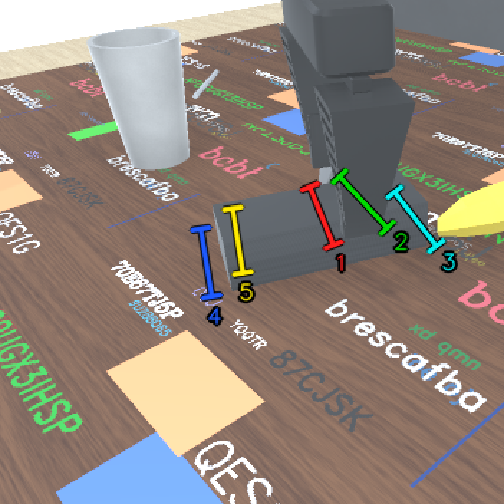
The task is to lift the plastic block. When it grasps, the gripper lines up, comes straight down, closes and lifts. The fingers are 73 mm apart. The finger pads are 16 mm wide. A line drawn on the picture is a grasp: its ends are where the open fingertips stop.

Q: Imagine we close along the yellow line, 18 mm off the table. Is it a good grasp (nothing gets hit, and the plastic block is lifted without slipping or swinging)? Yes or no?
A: Yes
